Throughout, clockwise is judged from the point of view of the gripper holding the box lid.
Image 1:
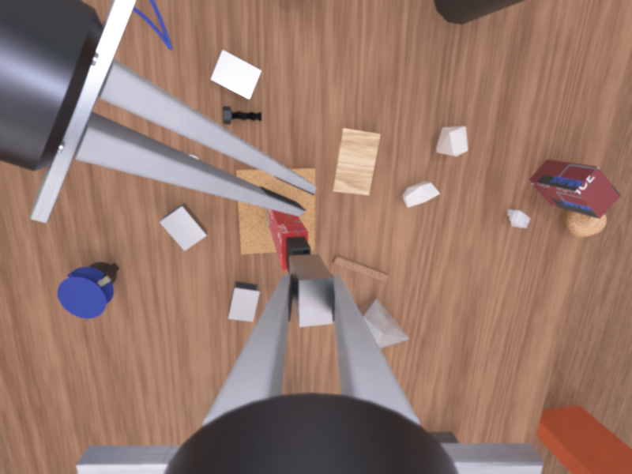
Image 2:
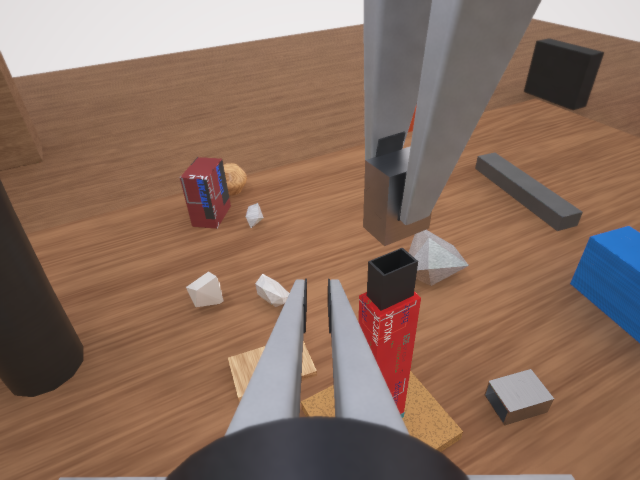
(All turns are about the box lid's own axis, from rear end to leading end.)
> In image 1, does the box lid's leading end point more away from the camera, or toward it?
Away
